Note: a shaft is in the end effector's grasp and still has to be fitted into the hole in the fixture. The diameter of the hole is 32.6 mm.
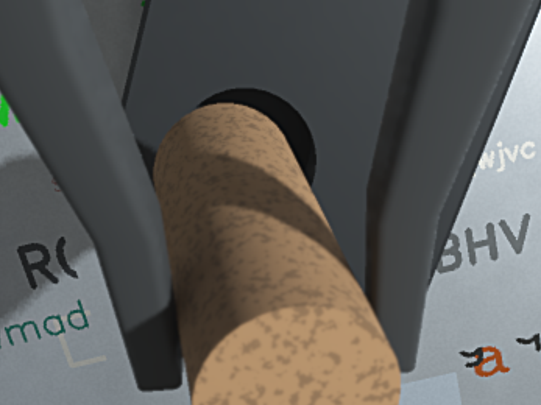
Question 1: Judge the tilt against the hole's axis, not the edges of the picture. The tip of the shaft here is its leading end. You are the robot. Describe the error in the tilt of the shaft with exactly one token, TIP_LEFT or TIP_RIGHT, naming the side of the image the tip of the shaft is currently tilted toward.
TIP_LEFT
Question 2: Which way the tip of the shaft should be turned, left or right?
It should be turned to the right.
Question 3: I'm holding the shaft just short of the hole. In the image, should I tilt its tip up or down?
Down
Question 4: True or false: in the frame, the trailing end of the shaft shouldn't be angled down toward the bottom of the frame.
True
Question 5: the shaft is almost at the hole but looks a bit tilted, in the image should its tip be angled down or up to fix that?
its tip should be angled down.
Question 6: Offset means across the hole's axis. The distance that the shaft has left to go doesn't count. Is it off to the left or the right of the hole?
left
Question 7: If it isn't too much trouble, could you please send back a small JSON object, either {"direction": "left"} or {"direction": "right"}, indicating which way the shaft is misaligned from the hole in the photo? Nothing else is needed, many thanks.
{"direction": "left"}
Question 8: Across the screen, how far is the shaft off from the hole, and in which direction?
4 mm to the left
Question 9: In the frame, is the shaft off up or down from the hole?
up
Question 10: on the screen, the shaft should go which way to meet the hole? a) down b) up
a
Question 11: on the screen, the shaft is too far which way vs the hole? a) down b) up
b
